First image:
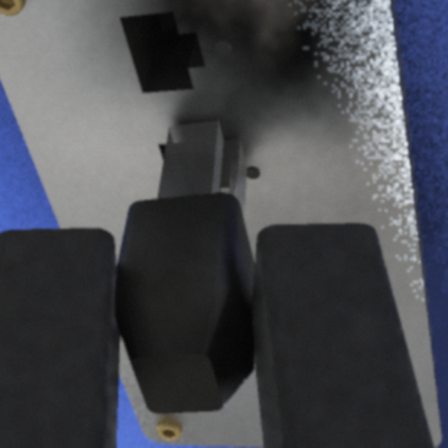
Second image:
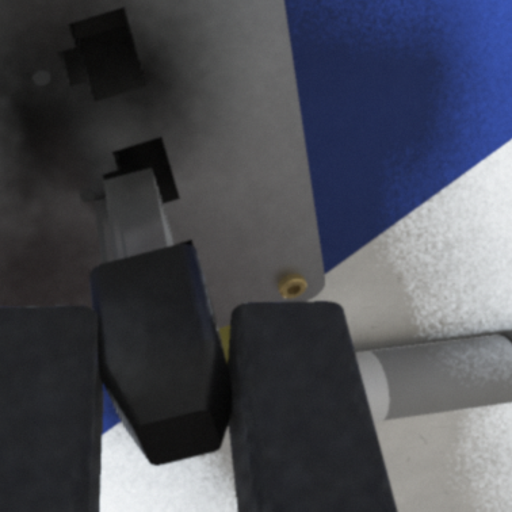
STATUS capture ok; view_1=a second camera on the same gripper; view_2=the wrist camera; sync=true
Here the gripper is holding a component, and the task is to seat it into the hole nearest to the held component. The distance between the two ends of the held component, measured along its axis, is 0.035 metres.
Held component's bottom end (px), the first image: [202, 156]
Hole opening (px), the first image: [192, 175]
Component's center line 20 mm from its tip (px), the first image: [190, 270]
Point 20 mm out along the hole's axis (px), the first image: [168, 292]
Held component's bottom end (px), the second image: [137, 202]
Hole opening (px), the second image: [147, 176]
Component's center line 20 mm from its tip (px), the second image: [158, 321]
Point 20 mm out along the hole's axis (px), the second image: [180, 288]
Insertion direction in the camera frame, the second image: [-0.19, -0.59, 0.79]
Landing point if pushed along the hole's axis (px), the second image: [136, 199]
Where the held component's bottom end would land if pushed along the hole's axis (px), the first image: [203, 154]
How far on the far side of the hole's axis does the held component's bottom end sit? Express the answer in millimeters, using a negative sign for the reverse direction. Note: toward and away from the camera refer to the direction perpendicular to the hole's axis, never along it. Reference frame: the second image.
+4
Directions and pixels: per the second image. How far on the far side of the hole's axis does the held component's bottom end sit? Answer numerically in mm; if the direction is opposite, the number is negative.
+4
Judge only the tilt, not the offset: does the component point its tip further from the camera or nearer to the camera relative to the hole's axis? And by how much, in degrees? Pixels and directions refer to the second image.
Nearer, 1°
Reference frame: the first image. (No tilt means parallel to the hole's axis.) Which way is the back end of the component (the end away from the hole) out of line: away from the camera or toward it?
Toward it
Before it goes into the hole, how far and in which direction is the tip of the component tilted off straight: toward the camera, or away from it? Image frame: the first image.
3° away from the camera
